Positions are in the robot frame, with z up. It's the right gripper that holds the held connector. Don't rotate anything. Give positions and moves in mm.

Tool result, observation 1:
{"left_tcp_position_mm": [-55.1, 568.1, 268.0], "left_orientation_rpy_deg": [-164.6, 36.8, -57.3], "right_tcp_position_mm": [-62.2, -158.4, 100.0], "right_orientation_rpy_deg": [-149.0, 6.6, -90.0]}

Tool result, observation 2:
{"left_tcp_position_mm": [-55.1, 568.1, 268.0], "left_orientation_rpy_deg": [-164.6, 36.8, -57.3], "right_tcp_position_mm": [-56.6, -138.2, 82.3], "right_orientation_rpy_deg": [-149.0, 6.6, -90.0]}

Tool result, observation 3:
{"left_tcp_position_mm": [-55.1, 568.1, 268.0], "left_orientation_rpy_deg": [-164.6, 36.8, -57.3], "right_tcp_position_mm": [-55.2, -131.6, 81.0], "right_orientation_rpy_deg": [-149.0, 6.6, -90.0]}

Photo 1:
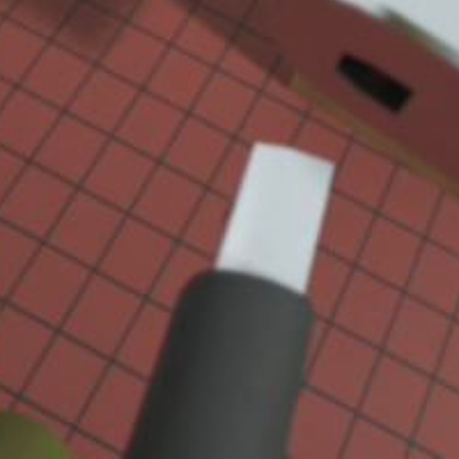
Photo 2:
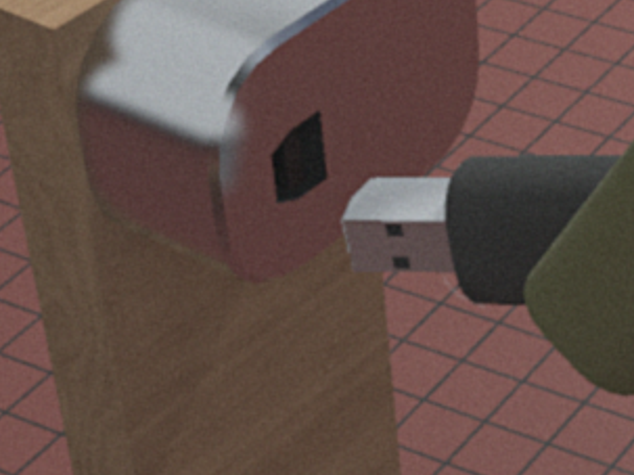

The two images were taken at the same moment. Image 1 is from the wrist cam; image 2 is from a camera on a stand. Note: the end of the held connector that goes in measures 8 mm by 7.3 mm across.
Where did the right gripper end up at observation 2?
[-56.6, -138.2, 82.3]
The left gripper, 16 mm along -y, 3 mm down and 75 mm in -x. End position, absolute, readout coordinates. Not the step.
[-130.1, 552.1, 265.0]
